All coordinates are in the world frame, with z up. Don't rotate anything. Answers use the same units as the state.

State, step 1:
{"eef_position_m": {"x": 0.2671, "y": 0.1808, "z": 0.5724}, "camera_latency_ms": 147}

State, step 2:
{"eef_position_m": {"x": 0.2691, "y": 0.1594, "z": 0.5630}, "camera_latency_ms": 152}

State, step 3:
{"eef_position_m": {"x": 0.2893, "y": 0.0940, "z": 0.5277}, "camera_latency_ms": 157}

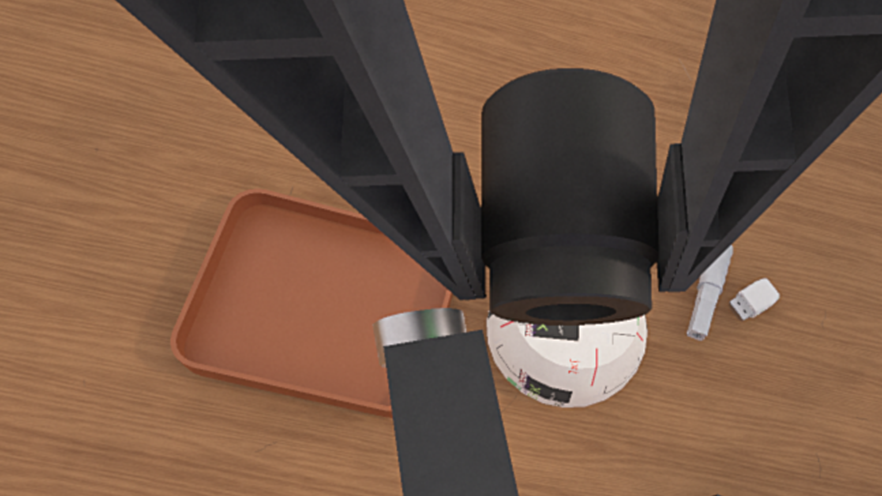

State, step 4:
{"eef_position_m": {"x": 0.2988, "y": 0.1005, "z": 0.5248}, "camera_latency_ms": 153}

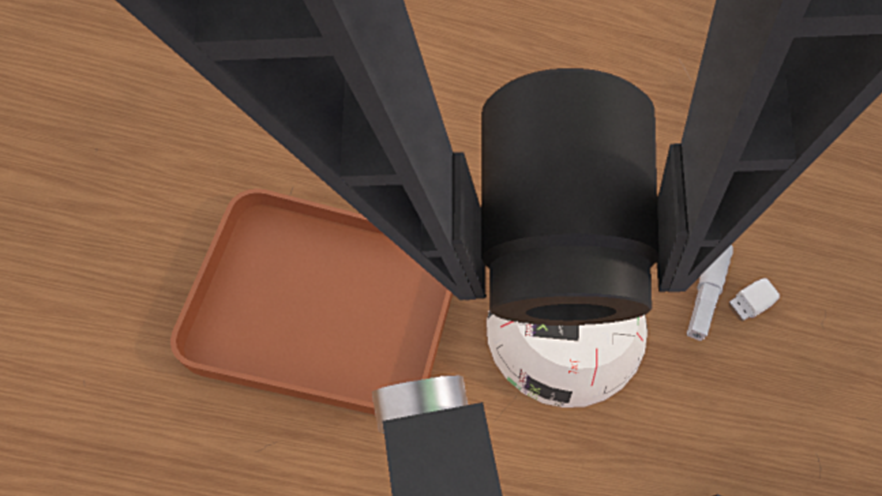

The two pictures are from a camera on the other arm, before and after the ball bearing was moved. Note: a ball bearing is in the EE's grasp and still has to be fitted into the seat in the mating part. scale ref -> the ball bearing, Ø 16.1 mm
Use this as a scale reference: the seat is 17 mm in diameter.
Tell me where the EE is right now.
{"x": 0.2988, "y": 0.1005, "z": 0.5248}

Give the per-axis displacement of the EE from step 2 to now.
{"x": 0.0297, "y": -0.0589, "z": -0.0382}
